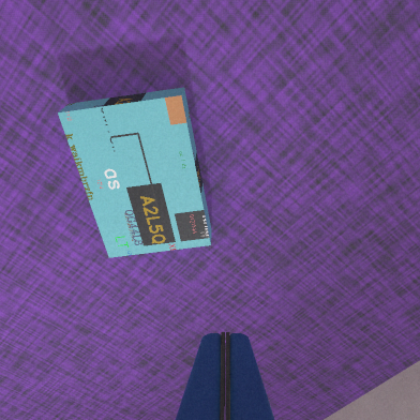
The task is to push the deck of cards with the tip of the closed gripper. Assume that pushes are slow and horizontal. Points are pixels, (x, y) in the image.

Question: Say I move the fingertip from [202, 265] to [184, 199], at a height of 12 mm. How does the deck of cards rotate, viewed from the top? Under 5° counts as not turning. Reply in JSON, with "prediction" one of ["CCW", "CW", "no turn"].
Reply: {"prediction": "CCW"}

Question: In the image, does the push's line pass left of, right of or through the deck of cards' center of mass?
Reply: Right of it

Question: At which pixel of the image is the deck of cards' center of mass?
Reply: [144, 178]

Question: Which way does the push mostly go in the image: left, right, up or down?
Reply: up
